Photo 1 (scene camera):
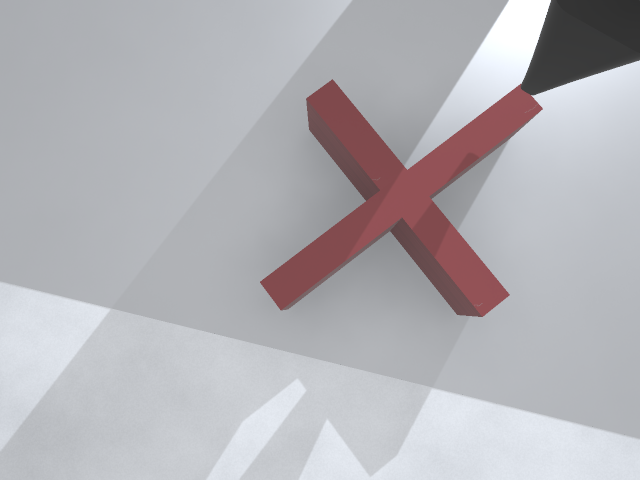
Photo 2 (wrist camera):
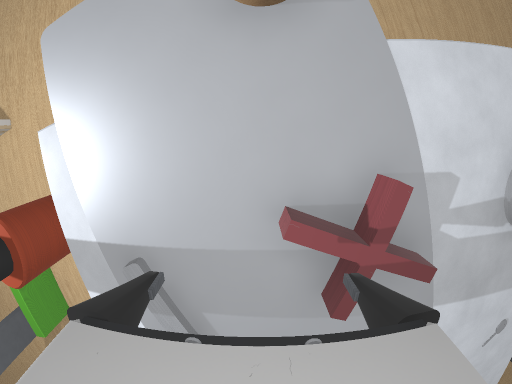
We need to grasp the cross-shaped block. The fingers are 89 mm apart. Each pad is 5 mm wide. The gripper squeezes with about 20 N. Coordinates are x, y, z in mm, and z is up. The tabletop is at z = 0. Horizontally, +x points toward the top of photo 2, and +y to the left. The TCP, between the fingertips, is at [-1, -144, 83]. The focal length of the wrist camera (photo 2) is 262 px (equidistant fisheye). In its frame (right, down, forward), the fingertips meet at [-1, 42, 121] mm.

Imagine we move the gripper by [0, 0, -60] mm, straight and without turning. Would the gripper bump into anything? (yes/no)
yes

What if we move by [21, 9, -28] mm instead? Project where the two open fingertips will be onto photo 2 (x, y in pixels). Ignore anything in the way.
[161, 218] and [317, 220]

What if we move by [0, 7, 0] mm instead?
[151, 275] and [329, 278]
